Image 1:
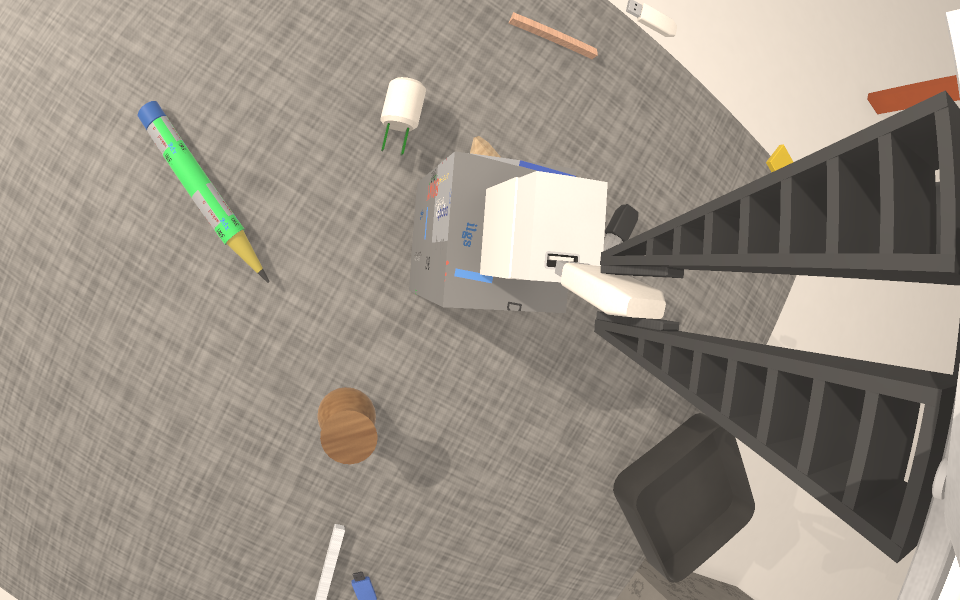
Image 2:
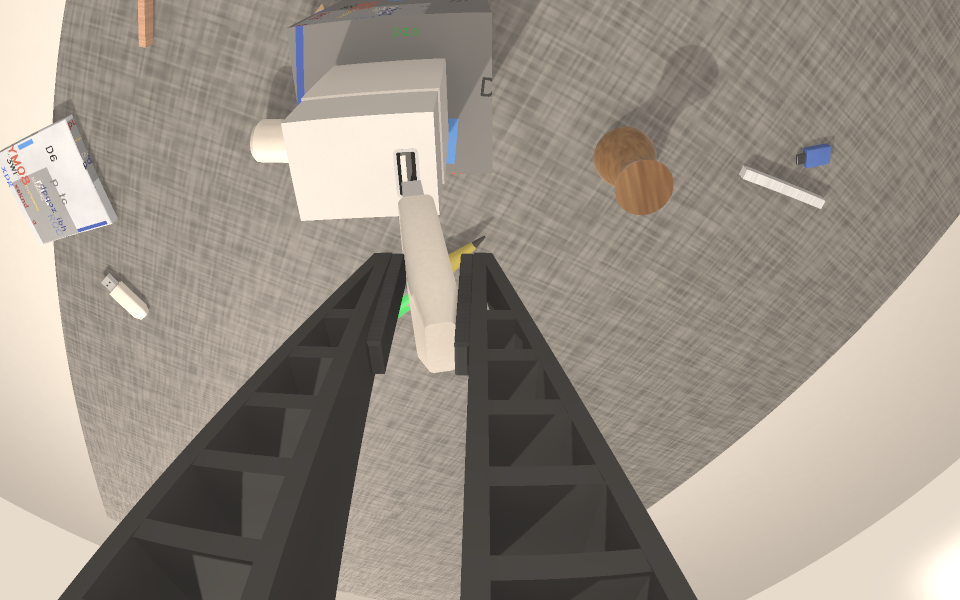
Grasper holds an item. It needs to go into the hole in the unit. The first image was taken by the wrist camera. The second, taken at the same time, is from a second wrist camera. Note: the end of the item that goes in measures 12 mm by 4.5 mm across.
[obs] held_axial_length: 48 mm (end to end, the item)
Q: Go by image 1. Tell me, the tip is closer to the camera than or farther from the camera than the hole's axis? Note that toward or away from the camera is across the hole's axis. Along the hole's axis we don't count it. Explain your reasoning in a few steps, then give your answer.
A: Image 1: tip at x=571, y=268, hole at x=562, y=261
Image 2: tip at x=412, y=202, hole at x=407, y=173
Let g be the gap along the axis, d the offset away from image 1's camera, and s the offset downward in image 1
s ≈ 2.3 mm
In image 1 it looks 3.2 mm out along the axis: 0.43 g + 0.9 d - 0.01 s = 3.2
In image 2 it looks 6.4 mm out along the axis: 0.43 g - 0.85 d - 0.29 s = 6.4
Solving: g = 12.1 mm, d = -2.2 mm
Answer: closer
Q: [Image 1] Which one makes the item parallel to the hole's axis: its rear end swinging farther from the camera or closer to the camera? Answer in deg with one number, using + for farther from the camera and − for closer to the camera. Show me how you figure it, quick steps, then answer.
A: Tip at x=571, y=268
30 mm back along its center line: x=613, y=290
If it were straight, that would be at x=618, y=271
The difference has a component of 3.2 px closer to the camera
At about 3.01 px/mm, that's 3.2 / 3.01 = 1.1 mm
Its rear end leans asin(1.1 / 30) = 2° that way, so its tip points farther from the camera
Answer: 2
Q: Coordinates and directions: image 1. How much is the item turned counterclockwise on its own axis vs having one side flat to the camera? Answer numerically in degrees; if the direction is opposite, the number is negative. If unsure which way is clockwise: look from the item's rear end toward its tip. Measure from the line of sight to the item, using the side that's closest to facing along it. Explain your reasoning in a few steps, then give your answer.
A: Across its tip, its midline runs from x=570, y=275 to x=572, y=261
Square to the camera, that would run from x=568, y=274 to x=574, y=262
So it's rolled about 20° counterclockwise
Answer: 20
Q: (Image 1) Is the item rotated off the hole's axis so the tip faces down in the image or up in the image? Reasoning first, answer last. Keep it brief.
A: Tip at x=571, y=268
30 mm back along its center line: x=613, y=290
If it were straight, that would be at x=618, y=271
The difference has a component of 19.1 px down in the image
At about 3.56 px/mm, that's 19.1 / 3.56 = 5.4 mm
Its rear end leans asin(5.4 / 30) = 10° that way, so its tip points up in the image
Answer: up
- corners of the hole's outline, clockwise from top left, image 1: x=547, y=253, x=578, y=256, x=577, y=269, x=546, y=266
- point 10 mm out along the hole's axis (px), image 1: x=575, y=261
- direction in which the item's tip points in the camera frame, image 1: [-0.23, -0.26, 0.94]
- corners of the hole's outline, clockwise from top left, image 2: x=396, y=152, x=414, y=151, x=418, y=194, x=400, y=195
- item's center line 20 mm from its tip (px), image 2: x=421, y=250
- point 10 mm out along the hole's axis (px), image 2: x=403, y=191
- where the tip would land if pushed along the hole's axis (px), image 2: x=417, y=180
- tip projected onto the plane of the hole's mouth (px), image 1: x=556, y=267
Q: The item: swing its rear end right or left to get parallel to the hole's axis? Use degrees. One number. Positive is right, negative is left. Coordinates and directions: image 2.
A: -10
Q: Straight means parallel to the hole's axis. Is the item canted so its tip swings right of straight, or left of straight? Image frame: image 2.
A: Left
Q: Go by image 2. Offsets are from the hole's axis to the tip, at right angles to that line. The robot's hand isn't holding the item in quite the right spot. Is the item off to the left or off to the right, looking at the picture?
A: It's off to the right.
